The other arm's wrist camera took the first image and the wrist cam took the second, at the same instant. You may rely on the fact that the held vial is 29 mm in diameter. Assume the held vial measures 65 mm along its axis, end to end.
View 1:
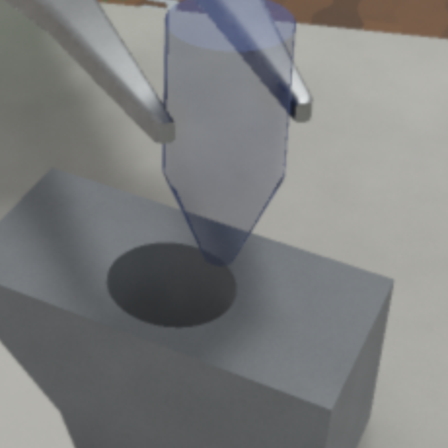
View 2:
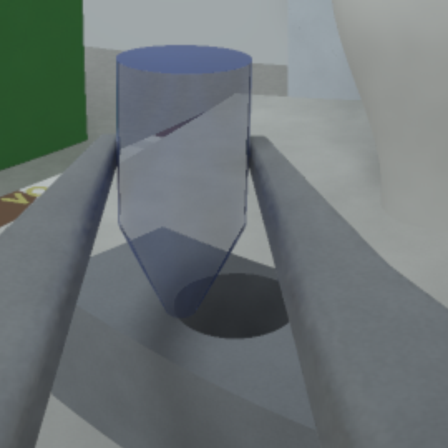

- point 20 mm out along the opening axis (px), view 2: (237,237)
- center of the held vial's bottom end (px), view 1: (219,257)
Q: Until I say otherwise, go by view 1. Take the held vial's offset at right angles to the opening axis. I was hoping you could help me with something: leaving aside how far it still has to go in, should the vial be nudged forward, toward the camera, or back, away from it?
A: forward
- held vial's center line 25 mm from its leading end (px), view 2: (182,224)
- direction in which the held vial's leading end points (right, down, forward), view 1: [0.02, 0.89, 0.45]
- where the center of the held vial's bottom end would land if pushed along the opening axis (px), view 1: (218,262)
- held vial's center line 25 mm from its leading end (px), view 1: (223,171)
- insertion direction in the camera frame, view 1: [-0.01, 0.88, 0.47]
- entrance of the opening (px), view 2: (236,303)
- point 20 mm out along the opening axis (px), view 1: (176,215)
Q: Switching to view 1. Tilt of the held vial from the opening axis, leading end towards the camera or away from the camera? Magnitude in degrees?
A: 1 degree towards
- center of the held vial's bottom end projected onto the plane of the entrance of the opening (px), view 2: (180,315)
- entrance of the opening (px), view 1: (171,283)
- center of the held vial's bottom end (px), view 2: (180,309)
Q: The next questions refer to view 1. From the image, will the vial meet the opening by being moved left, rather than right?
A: Yes
